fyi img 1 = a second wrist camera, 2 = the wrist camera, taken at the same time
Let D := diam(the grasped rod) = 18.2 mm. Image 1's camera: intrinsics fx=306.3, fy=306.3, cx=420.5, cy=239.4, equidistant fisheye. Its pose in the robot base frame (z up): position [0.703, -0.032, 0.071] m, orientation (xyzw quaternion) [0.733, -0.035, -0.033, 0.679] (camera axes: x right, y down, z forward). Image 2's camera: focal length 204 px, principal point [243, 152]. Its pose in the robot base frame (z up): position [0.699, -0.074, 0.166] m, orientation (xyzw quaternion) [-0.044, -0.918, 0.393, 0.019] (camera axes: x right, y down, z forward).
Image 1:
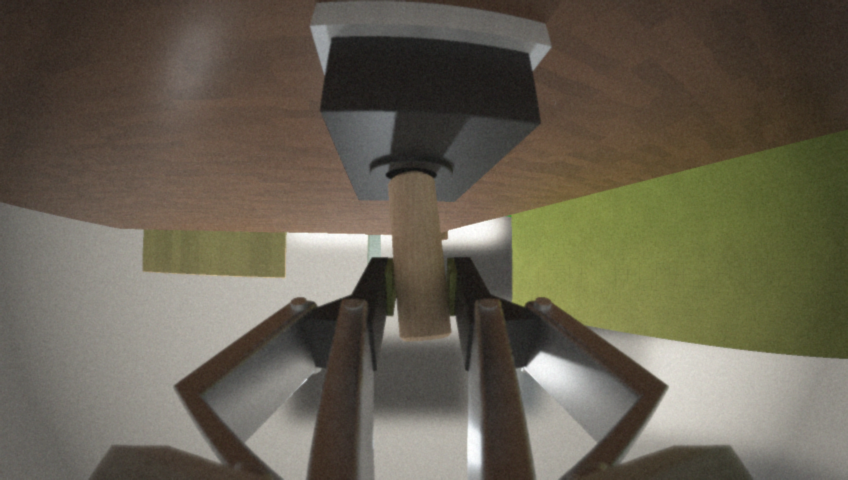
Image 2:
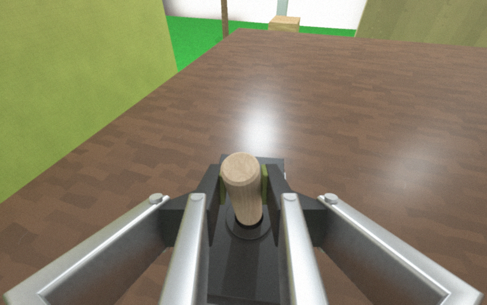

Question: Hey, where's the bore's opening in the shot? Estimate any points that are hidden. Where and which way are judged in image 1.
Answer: [411, 175]

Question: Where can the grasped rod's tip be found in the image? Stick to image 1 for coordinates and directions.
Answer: [411, 180]

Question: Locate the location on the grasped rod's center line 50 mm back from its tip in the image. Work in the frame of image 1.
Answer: [423, 311]

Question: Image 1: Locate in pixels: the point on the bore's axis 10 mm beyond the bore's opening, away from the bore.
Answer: [410, 200]

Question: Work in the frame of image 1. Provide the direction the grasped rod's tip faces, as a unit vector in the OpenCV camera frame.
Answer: [-0.09, -0.96, 0.26]

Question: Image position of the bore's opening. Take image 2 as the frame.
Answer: [249, 215]

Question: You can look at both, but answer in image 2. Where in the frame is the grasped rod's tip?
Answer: [249, 212]

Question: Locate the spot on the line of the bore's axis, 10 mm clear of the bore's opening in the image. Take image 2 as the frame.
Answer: [249, 208]

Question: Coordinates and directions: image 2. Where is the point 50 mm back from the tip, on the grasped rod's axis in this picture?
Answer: [241, 177]

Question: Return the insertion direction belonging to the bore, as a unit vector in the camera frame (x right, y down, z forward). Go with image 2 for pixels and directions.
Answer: [0.00, 0.72, 0.69]

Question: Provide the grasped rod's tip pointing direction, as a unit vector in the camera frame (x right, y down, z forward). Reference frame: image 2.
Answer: [0.09, 0.58, 0.81]

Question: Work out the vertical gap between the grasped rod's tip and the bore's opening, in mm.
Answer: 1.7 mm

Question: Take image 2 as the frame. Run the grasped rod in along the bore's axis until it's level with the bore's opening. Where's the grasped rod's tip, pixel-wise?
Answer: [249, 213]

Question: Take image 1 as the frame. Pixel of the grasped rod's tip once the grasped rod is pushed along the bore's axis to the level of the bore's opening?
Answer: [411, 176]

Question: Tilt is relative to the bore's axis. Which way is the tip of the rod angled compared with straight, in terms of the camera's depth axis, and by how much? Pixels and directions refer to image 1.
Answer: Away from the camera, 11°

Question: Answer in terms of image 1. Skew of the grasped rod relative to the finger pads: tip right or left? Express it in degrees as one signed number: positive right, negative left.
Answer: -5

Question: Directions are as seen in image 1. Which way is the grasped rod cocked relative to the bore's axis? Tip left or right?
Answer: left

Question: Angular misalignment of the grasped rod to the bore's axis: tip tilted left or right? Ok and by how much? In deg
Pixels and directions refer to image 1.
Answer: left, 5°

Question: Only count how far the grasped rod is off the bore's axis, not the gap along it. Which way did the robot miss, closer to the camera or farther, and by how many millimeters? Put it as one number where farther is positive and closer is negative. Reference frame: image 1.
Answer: +1.6 mm

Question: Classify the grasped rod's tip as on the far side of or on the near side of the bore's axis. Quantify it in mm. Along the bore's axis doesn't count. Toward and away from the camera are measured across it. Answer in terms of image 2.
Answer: far side, 1.6 mm

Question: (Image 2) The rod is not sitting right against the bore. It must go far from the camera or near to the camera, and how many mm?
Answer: Near to the camera, by 1.6 mm.

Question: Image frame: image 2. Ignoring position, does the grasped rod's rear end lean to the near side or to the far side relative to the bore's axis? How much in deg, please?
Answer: near side, 11°

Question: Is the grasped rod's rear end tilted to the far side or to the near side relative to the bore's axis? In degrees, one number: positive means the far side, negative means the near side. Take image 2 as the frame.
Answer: -11
